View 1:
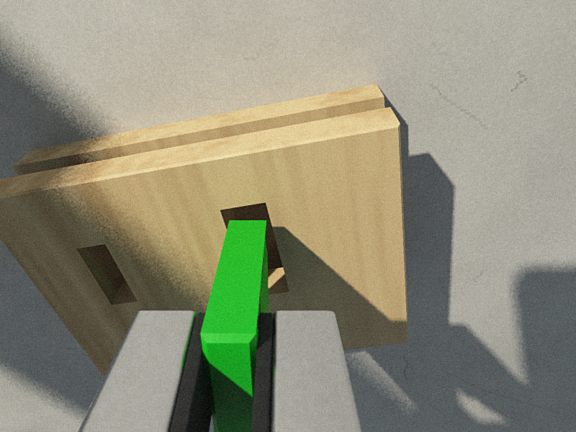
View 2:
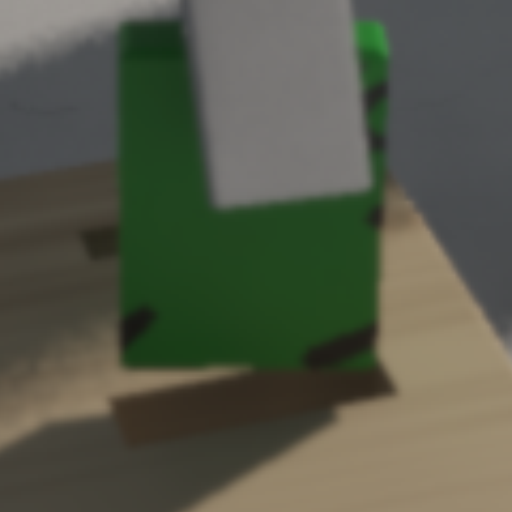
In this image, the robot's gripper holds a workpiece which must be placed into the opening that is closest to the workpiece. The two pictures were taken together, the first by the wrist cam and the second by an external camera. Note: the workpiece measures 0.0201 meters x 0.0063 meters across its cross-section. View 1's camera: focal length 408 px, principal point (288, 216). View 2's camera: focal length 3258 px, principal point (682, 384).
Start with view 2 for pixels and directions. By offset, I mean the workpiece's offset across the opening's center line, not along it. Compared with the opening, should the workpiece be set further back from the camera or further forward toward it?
Further forward

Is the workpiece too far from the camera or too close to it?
Too far from the camera, by 1.0 mm.

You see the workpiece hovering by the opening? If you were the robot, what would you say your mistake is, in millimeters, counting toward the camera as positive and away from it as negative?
-1.0 mm

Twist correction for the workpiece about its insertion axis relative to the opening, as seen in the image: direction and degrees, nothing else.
counterclockwise 11°

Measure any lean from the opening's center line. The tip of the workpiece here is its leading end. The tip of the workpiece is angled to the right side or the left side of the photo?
It is angled to the left side.

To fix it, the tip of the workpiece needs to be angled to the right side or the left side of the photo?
It needs to be angled to the right side.

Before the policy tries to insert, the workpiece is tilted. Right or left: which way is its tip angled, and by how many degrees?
Left, 6 degrees
